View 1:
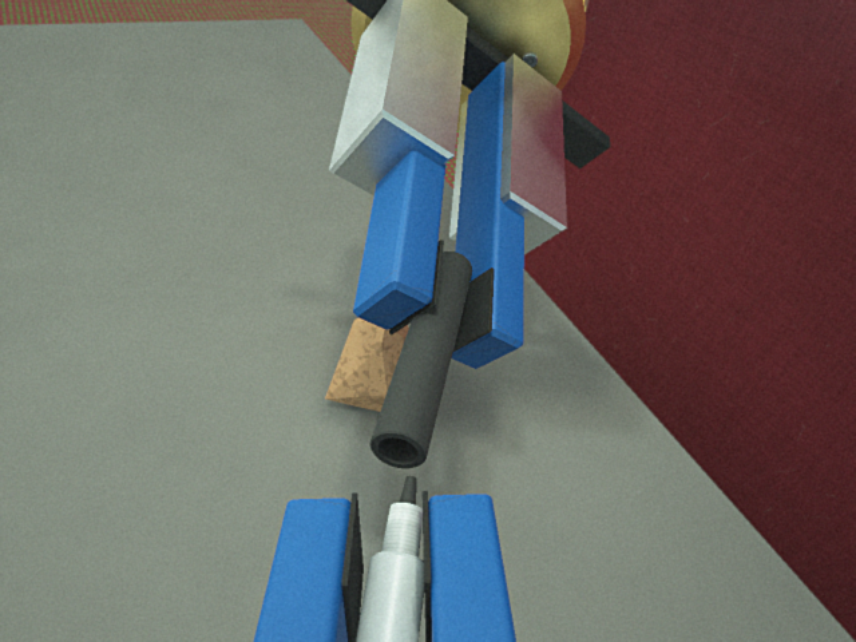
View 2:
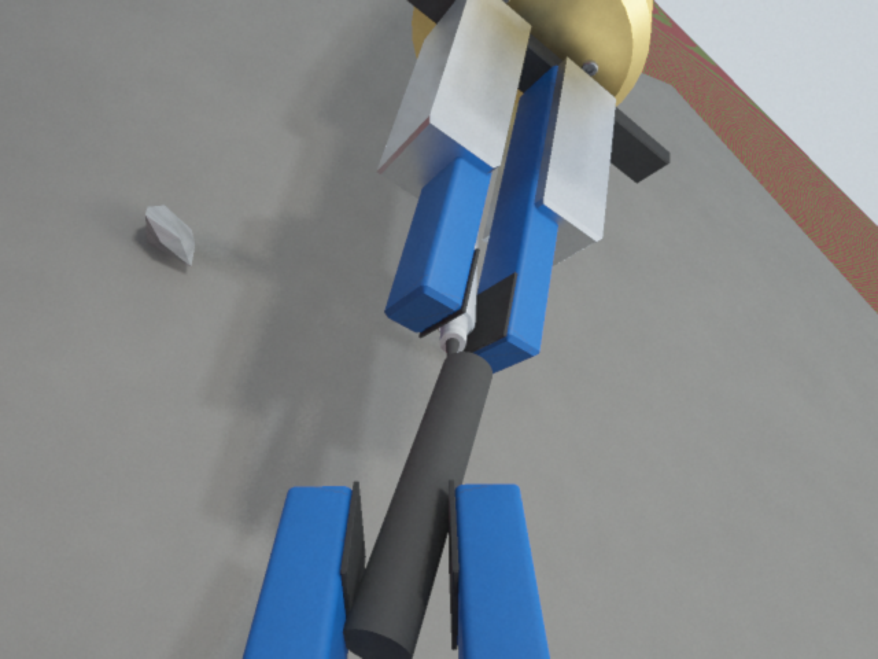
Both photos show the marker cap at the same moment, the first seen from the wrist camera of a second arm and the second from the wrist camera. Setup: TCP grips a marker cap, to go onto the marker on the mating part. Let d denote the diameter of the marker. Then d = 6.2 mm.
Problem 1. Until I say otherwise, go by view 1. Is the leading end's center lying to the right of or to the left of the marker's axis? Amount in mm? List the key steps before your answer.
Leading end at (397, 451), marker at (411, 477)
Gap along the axis ≈ 3.7 mm
Pushed straight on, it lands at (394, 471)
Its miss has a component of 17.6 px to the left
Scale that way ≈ 5.78 px/mm
Offset = 17.6 / 5.78 = 3.0 mm
So: left, 3.0 mm
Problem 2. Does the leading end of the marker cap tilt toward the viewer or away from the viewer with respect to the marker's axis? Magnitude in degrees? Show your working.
Leading end at (397, 451)
50 mm back along its center line: (447, 283)
If it were straight, that would be at (432, 246)
The difference has a component of 30.1 px away from the viewer
At about 2.91 px/mm, that's 30.1 / 2.91 = 10.3 mm
Its tail end leans asin(10.3 / 50) = 12° that way, so its leading end points toward the viewer
So: toward, 12°
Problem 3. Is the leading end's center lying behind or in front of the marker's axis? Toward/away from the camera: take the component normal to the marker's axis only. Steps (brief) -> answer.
View 1: leading end at (397, 451), marker at (411, 477)
View 2: leading end at (467, 370), marker at (451, 358)
Let g be the gap along the axis, d the offset away from view 1's camera, and s the offset to the right in view 1
s ≈ -3.1 mm
In view 1 it looks 4.1 mm out along the axis: 0.93 g - 0.38 d - 0.01 s = 4.1
In view 2 it looks 2.0 mm out along the axis: 0.58 g + 0.72 d - 0.38 s = 2.0
Solving: g = 3.6 mm, d = -1.8 mm
So: in front
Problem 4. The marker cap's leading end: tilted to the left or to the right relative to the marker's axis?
left
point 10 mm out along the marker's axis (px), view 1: (419, 426)
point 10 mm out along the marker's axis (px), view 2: (448, 388)
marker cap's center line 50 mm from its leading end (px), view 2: (389, 606)
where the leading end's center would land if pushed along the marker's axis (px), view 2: (468, 359)
